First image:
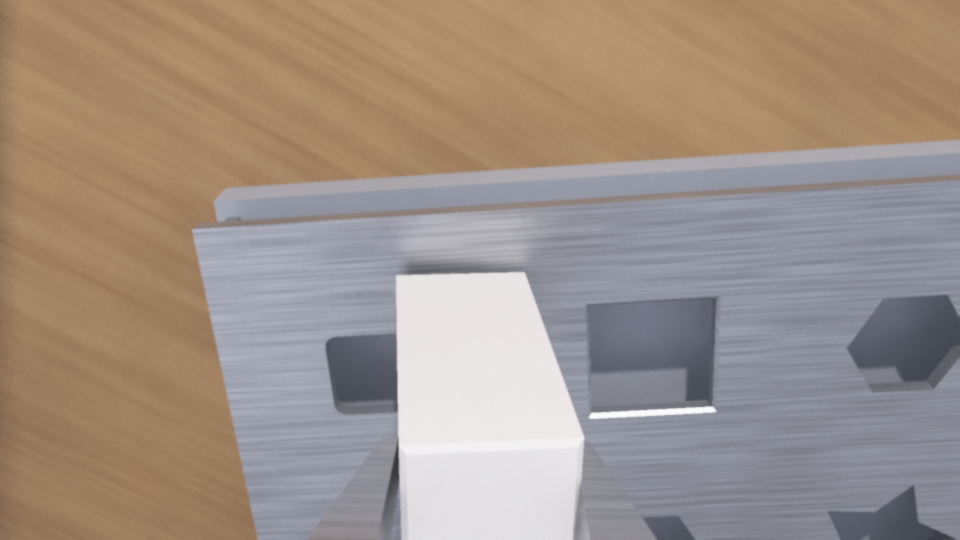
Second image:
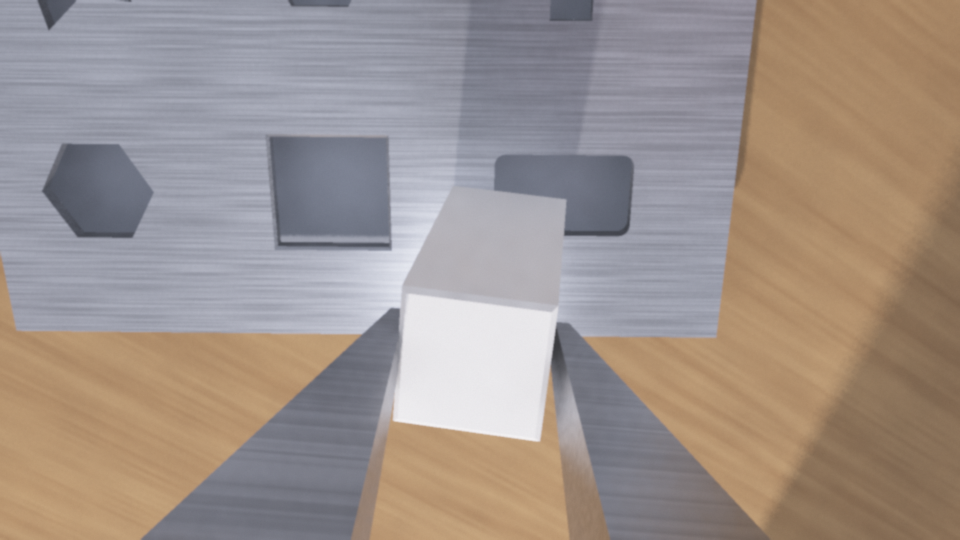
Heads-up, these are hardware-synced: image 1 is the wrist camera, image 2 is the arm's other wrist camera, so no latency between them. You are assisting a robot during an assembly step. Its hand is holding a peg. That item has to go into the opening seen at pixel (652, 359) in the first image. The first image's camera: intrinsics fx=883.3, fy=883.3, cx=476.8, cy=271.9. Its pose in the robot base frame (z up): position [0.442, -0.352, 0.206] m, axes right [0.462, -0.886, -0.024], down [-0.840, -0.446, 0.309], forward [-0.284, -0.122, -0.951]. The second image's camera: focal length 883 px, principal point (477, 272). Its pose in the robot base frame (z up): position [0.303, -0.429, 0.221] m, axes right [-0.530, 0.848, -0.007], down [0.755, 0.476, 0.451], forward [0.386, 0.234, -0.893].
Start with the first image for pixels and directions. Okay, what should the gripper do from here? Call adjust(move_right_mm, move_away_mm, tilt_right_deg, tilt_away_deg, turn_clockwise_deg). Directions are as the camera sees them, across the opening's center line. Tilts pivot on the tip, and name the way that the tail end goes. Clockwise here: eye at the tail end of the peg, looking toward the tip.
adjust(40.2, 14.9, -6, -1, -5)
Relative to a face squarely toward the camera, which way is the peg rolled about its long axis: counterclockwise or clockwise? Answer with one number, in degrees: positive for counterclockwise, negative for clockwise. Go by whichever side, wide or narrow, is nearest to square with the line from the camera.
-8.4
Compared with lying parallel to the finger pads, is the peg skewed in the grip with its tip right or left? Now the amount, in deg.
left, 6.2°
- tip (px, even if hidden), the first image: (460, 329)
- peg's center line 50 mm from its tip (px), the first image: (482, 467)
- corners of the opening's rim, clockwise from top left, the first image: (589, 307), (717, 299), (713, 409), (592, 415)
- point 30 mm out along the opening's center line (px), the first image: (678, 436)
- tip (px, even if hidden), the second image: (503, 244)
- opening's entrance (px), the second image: (330, 193)
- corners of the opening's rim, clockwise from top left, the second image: (268, 137), (385, 138), (389, 248), (277, 247)
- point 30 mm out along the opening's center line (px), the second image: (306, 235)
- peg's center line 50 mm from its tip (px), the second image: (480, 334)
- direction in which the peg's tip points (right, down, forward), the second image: [0.11, -0.36, 0.92]
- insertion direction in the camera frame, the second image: [0.01, -0.37, 0.93]
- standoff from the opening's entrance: 3 mm
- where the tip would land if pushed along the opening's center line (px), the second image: (503, 240)
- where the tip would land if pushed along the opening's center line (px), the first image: (460, 323)
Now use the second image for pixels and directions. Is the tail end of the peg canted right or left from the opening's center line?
left
